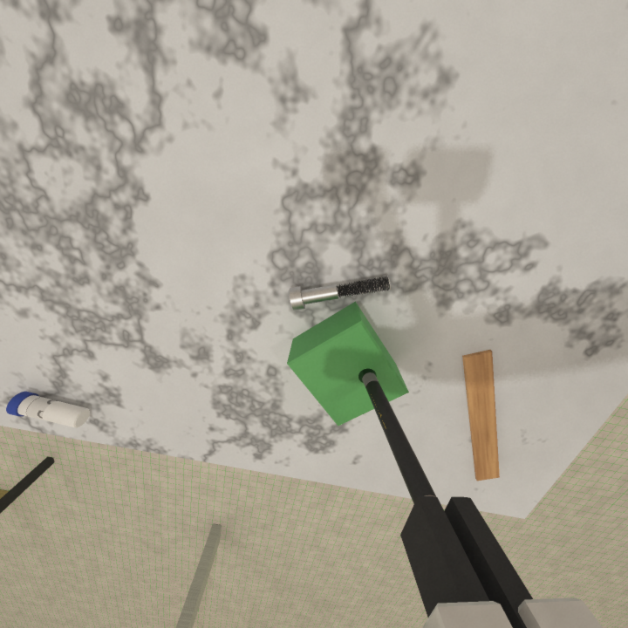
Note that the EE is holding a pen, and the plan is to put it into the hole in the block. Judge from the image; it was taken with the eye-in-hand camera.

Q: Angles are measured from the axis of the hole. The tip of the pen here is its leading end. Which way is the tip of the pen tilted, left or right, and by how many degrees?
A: Left, 7 degrees

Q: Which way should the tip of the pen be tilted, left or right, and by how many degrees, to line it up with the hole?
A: Right, 7 degrees

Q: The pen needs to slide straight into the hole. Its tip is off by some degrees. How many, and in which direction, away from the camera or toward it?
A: 2 degrees, toward the camera.

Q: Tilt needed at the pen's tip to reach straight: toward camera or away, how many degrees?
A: Away, 2°
